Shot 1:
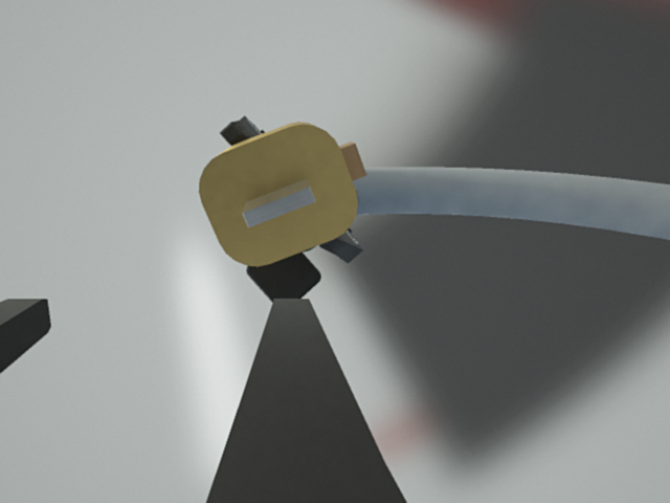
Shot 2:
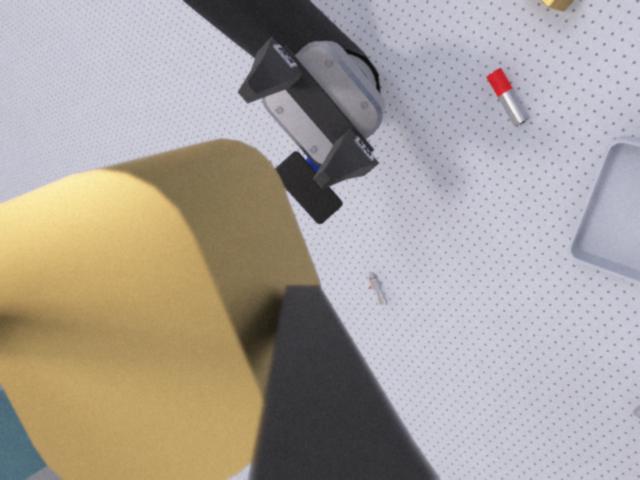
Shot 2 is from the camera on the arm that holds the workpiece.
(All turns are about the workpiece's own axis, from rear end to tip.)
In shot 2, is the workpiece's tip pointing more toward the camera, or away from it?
Away
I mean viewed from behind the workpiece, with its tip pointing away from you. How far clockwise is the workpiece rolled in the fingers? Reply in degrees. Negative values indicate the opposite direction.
-21
